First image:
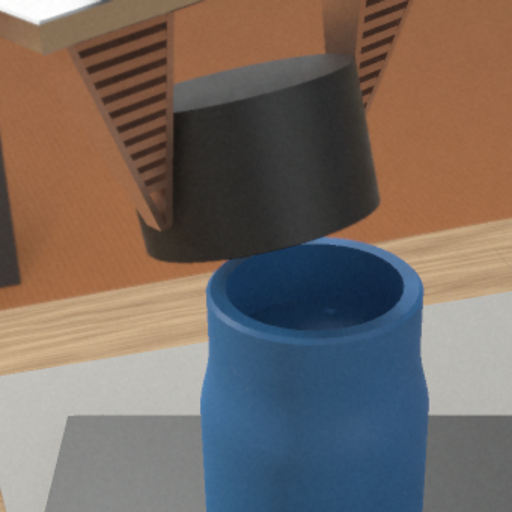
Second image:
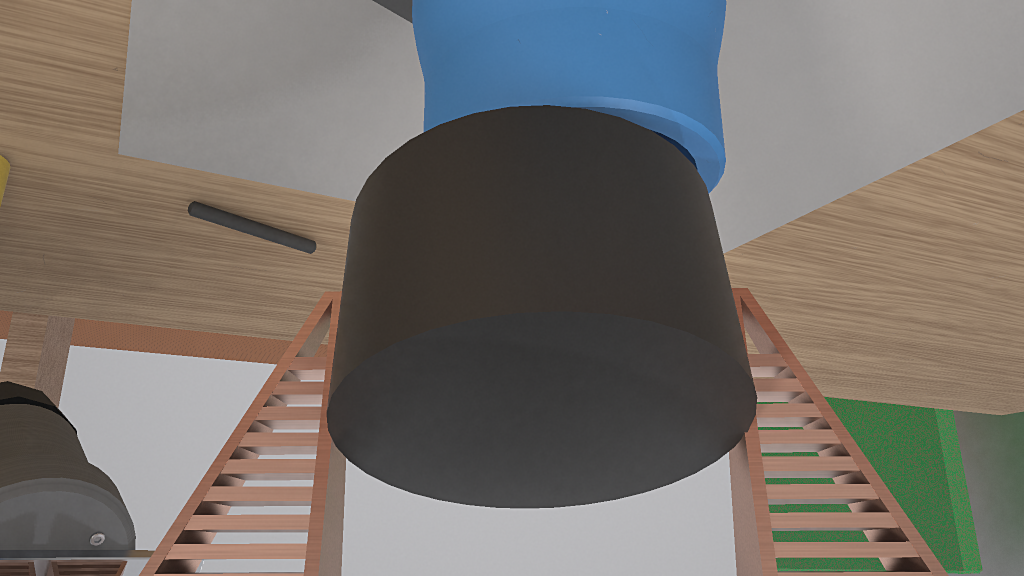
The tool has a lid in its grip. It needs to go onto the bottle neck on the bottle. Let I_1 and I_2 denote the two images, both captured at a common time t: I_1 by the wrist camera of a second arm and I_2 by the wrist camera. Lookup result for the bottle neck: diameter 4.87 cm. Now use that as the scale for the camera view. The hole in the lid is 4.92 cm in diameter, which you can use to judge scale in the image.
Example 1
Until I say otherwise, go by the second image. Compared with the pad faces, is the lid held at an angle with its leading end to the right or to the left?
Left

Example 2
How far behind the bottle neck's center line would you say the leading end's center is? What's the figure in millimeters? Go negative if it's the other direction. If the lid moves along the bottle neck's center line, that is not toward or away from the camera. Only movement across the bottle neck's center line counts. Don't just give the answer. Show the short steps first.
The second image: leading end at [531, 242], bottle neck at [572, 184]
The first image: leading end at [262, 225], bottle neck at [314, 285]
Let g be the gap along the axis, d the offset away from the second image's camera, and s the offset to the right in the second image
s ≈ -6.4 mm
In the second image it looks 8.1 mm out along the axis: 0.9 g + 0.44 d + 0.01 s = 8.1
In the first image it looks 12.8 mm out along the axis: 0.88 g - 0.32 d + 0.36 s = 12.8
Solving: g = 13.7 mm, d = -9.5 mm
So: -9.5

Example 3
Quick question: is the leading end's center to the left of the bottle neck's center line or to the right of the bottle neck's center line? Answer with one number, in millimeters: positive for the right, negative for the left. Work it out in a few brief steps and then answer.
Leading end at [531, 242], bottle neck at [572, 184]
Gap along the axis ≈ 13.8 mm
Pushed straight on, it lands at [530, 158]
Its miss has a component of 40.8 px to the left
Scale that way ≈ 6.36 px/mm
Offset = 40.8 / 6.36 = 6.4 mm
So: -6.4

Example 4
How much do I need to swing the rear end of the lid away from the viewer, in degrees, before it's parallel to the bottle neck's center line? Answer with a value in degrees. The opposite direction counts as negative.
+17
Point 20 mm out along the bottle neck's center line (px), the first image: [314, 201]
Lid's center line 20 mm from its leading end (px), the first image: [243, 133]
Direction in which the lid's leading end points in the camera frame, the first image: [0.21, 0.88, 0.43]
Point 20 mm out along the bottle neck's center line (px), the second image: [575, 301]
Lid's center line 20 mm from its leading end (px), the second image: [537, 359]
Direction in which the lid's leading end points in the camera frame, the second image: [-0.02, -0.81, 0.59]
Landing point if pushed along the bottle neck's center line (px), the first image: [264, 282]

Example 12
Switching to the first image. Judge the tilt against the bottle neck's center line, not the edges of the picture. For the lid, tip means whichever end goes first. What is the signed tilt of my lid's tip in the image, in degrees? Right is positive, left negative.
11°

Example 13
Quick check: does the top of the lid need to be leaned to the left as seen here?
No.
